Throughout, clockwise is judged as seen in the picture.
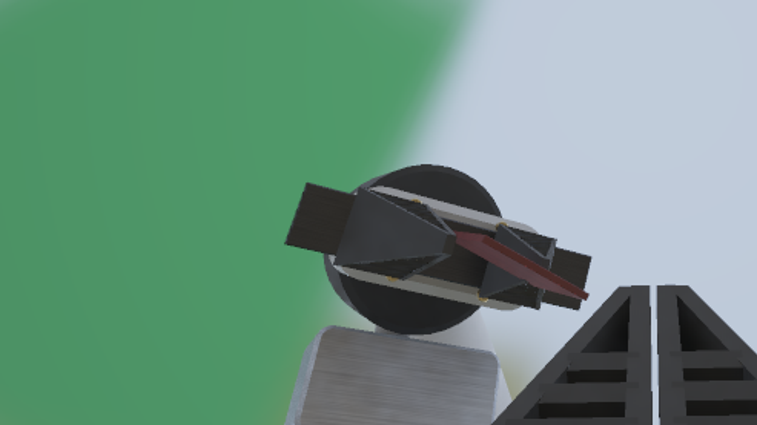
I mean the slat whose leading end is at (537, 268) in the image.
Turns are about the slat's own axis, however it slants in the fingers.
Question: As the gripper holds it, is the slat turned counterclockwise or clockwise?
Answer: Clockwise
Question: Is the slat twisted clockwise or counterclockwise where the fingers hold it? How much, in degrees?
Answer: Clockwise, 14°
